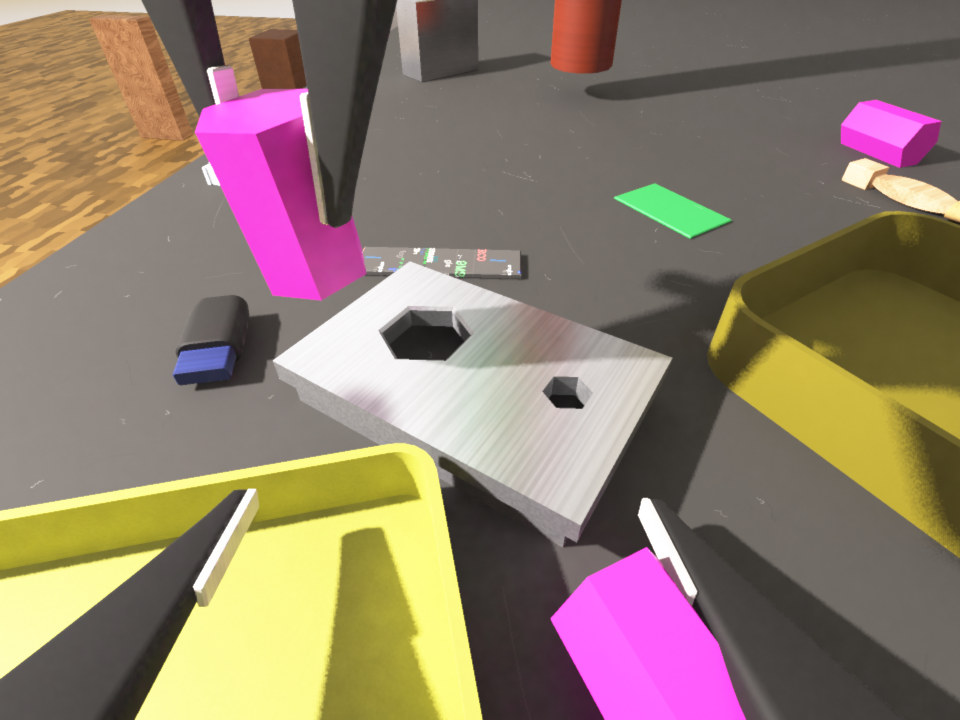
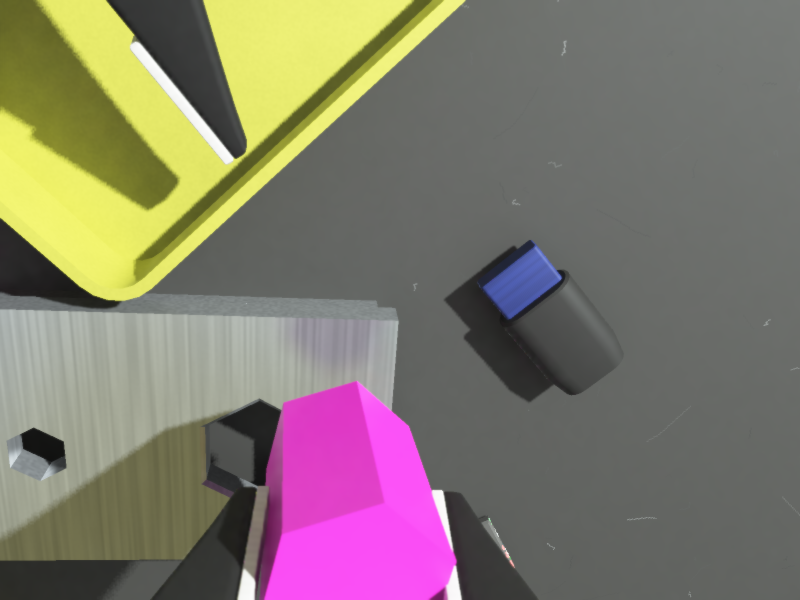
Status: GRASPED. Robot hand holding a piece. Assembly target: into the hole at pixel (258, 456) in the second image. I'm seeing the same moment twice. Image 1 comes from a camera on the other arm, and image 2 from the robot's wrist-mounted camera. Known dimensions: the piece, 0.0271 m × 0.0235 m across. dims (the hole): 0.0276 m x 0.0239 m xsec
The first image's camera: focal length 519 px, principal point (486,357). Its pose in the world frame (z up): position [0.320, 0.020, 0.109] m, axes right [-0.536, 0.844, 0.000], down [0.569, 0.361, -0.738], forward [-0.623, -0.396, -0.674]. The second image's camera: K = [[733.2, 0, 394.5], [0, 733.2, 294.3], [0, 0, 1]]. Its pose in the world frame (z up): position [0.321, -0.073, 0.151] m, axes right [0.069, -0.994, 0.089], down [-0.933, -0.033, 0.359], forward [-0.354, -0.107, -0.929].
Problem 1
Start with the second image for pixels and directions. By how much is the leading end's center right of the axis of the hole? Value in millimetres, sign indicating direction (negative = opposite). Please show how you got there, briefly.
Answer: Leading end at (338,447), hole at (258,456)
Gap along the axis ≈ 27.7 mm
Pushed straight in, it lands at (335,377)
Its miss has a component of 71.3 px right
Scale that way ≈ 4.53 px/mm
Offset = 71.3 / 4.53 = 15.7 mm
Answer: 15.7

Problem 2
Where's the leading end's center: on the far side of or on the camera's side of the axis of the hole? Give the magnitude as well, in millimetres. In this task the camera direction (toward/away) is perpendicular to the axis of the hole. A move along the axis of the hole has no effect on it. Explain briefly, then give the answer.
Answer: The second image: leading end at (338,447), hole at (258,456)
The first image: leading end at (319,269), hole at (426,331)
Let g be the gap along the axis, d the offset away from the second image's camera, and s the offset to the right in the second image
s ≈ 15.8 mm
In the second image it looks -3.1 mm out along the axis: 0.55 g + 0.83 d - 0.07 s = -3.1
In the first image it looks 18.6 mm out along the axis: 0.77 g + 0.46 d + 0.43 s = 18.6
Solving: g = 27.8 mm, d = -20.8 mm
Answer: Camera's side, 20.8 mm

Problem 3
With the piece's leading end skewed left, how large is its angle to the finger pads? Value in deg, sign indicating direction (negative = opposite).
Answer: 4

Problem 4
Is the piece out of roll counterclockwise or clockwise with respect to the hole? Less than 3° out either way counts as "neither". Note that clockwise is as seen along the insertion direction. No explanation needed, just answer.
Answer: Clockwise

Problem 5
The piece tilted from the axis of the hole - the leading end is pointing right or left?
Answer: Left

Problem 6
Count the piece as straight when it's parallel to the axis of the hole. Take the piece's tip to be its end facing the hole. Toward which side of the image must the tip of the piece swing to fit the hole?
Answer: Right

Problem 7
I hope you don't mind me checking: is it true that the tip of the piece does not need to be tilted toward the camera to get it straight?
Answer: No

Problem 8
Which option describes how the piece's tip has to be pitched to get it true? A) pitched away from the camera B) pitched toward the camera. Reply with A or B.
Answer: B
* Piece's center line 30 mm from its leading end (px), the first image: (276,156)
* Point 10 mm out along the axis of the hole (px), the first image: (423,305)
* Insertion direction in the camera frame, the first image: [0.00, 0.74, 0.67]
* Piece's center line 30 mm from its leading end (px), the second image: (351,546)
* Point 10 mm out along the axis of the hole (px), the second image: (255,483)
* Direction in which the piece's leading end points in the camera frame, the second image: [-0.14, -0.28, 0.95]
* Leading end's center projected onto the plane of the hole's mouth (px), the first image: (339,349)

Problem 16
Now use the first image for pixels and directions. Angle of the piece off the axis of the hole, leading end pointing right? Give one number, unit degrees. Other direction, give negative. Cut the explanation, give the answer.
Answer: 5

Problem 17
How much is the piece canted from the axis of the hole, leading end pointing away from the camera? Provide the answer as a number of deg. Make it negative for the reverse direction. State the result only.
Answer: 1

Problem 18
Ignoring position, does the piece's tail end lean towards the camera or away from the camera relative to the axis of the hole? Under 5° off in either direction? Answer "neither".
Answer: neither
